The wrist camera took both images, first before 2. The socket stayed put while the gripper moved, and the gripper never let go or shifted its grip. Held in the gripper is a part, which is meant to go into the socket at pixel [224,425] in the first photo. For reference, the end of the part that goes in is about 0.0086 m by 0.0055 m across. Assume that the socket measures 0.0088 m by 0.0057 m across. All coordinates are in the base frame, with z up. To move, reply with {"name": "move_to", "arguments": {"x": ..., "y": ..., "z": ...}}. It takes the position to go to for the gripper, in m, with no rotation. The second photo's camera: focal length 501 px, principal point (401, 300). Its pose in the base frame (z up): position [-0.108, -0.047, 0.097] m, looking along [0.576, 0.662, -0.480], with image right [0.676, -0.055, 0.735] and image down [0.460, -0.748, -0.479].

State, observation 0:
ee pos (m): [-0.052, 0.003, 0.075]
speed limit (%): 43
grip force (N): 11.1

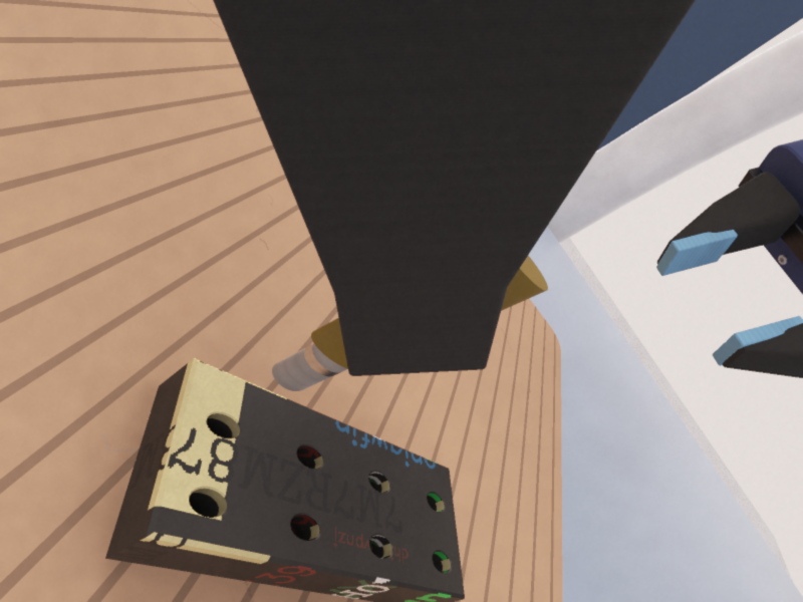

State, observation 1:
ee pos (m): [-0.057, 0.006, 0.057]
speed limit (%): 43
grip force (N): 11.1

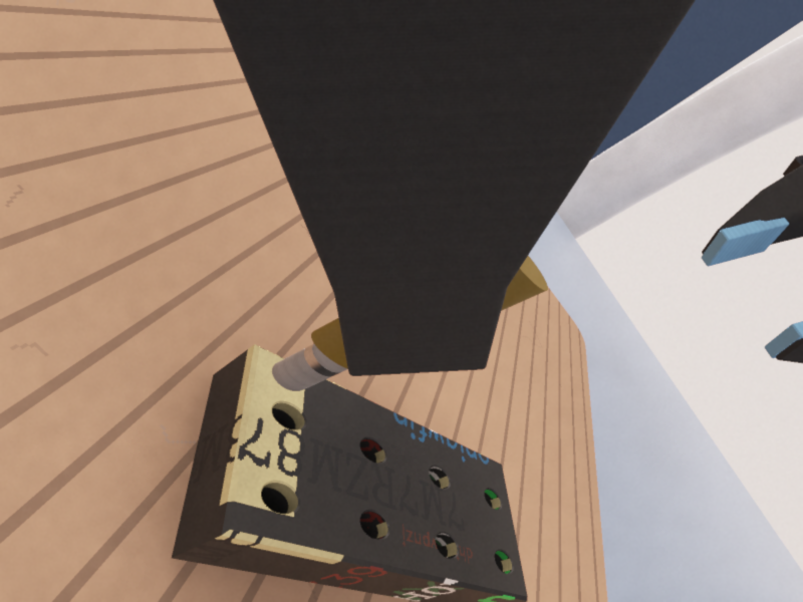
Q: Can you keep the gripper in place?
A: {"name": "move_to", "arguments": {"x": -0.057, "y": 0.006, "z": 0.057}}
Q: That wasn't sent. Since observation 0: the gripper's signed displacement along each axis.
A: [-0.005, 0.003, -0.018]
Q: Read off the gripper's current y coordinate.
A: 0.006
